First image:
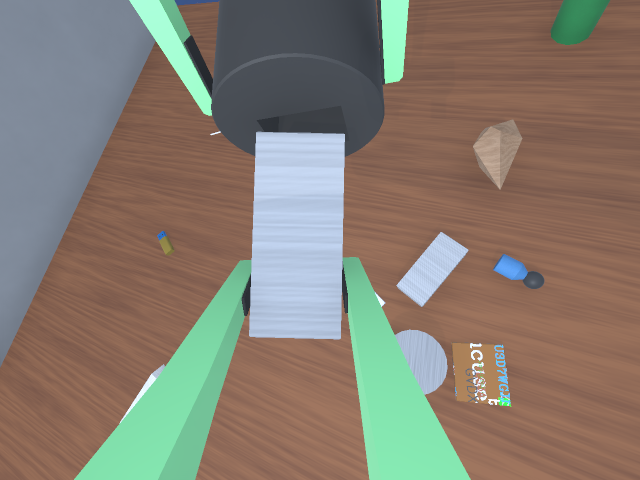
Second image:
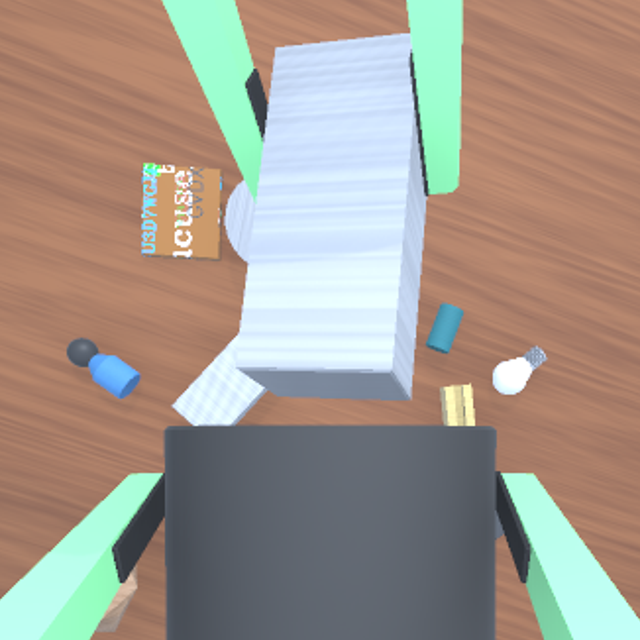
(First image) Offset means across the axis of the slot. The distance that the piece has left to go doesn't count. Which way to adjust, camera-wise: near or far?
Far.
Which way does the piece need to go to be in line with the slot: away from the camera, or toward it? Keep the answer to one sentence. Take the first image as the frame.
It needs to go away from the camera.
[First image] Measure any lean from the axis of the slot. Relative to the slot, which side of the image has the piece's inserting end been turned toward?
Right
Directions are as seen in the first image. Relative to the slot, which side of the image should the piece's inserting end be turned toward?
Left
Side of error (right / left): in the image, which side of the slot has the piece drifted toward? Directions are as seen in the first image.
Left
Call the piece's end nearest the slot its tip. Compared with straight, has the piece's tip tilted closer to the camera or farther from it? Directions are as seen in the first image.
Closer to the camera.
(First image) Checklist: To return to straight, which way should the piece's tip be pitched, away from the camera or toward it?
The tip should be pitched 11° away from the camera.
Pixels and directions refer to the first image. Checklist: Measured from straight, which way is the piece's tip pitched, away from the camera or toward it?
The tip is pitched 11° toward the camera.
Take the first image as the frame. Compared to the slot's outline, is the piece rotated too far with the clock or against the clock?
with
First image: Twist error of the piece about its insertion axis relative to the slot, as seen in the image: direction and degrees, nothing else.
clockwise 13°
